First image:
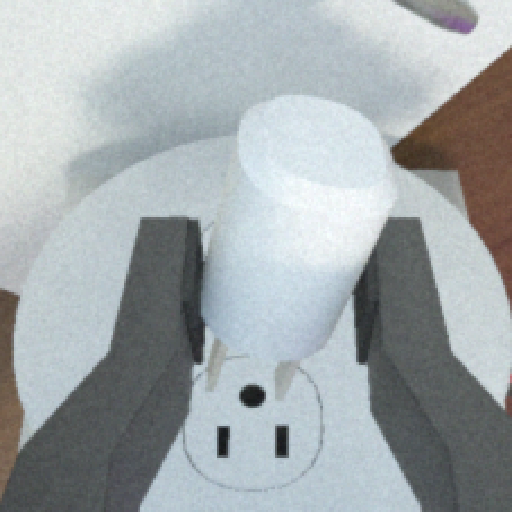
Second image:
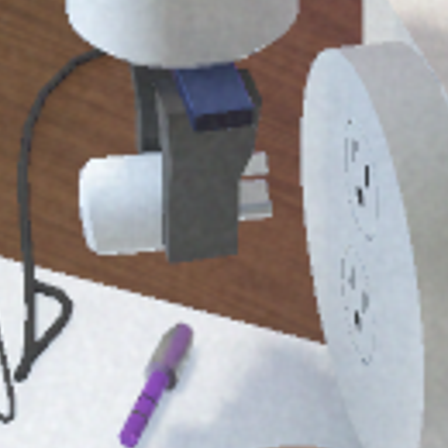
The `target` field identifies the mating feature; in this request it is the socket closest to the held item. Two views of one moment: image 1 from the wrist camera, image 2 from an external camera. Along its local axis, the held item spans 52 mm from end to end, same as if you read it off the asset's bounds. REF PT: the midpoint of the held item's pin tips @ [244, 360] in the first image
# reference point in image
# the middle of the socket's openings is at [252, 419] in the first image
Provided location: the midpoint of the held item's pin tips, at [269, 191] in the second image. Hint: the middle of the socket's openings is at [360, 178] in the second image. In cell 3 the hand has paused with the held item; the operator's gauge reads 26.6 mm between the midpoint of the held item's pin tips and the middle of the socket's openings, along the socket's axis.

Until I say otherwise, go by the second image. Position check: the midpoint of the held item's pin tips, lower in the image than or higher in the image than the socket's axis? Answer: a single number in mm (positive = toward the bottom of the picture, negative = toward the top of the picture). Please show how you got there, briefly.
Tip at [269, 191], socket at [360, 178]
Gap along the axis ≈ 26.6 mm
Pushed straight in, it lands at [361, 178]
Its miss has a component of 0.4 px toward the top of the picture
Scale that way ≈ 3.63 px/mm
Offset = 0.4 / 3.63 = 0.1 mm
=> -0.1
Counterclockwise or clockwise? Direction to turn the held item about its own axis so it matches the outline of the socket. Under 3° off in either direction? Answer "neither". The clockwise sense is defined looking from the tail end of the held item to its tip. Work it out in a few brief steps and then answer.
Across its tip, its midline runs from [266, 167] to [272, 215]
Matched to the socket, that would run from [266, 166] to [272, 215]
So it's rolled about 1° clockwise
=> neither
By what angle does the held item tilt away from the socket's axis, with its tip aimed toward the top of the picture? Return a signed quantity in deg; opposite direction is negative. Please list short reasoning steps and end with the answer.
Tip at [269, 191]
50 mm back along its center line: [92, 207]
If it were straight, that would be at [92, 216]
The difference has a component of 9.1 px toward the top of the picture
At about 3.68 px/mm, that's 9.1 / 3.68 = 2.5 mm
Its tail end leans asin(2.5 / 50) = 3° that way, so its tip points toward the bottom of the picture
=> -3
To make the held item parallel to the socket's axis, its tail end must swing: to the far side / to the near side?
Near side
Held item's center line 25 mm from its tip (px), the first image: [277, 269]
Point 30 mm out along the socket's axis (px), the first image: [247, 348]
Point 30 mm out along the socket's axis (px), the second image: [257, 193]
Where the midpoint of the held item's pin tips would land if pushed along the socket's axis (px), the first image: [249, 422]
